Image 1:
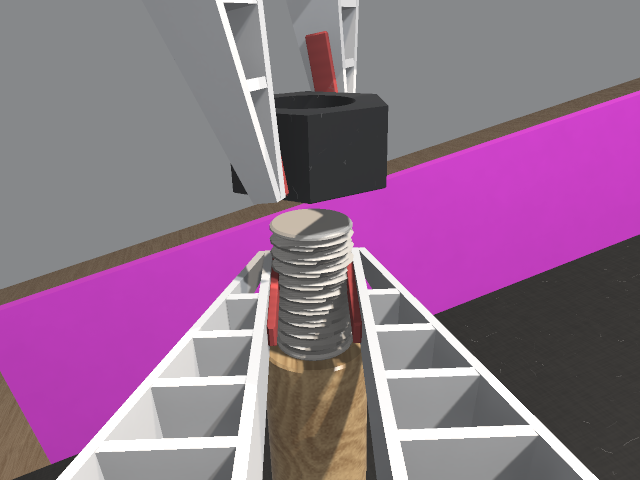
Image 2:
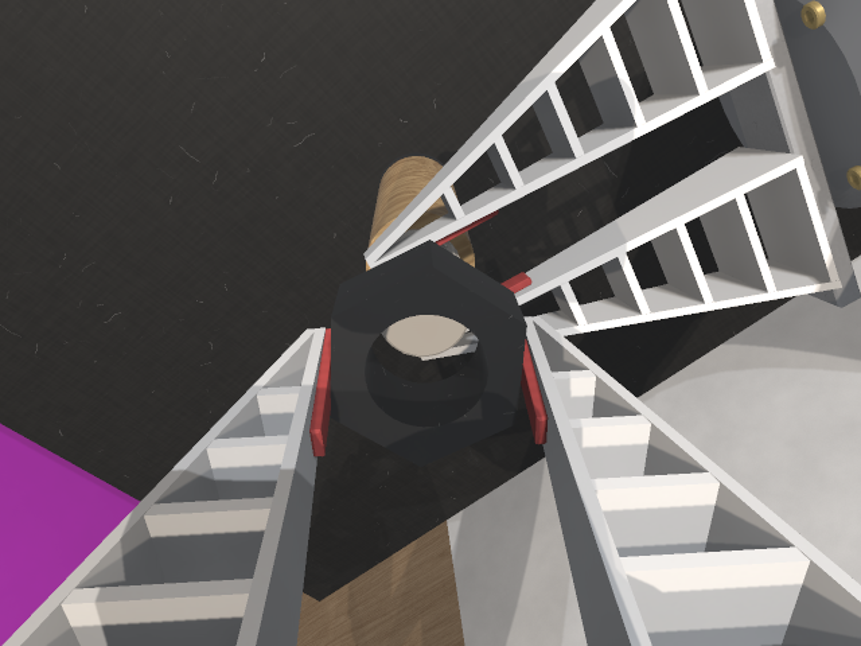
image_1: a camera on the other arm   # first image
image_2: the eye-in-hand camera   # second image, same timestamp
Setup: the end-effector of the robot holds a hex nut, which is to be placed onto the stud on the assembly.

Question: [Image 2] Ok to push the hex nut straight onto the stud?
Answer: Yes. It's lined up and straight, so slide it straight on.
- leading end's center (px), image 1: [309, 178]
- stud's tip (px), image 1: [310, 221]
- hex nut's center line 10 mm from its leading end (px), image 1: [308, 134]
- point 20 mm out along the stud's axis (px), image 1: [308, 134]
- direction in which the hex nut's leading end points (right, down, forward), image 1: [0.02, 0.93, 0.38]
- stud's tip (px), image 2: [423, 314]
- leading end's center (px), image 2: [424, 333]
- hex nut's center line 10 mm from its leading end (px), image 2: [425, 355]
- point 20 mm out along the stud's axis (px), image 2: [425, 355]
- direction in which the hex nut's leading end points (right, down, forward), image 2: [-0.03, -0.37, 0.93]
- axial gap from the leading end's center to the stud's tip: 10 mm
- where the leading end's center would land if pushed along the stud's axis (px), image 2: [423, 314]
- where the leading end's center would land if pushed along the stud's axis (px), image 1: [310, 221]
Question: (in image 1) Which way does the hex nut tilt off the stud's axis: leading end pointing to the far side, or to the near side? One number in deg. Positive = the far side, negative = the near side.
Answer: 0.0
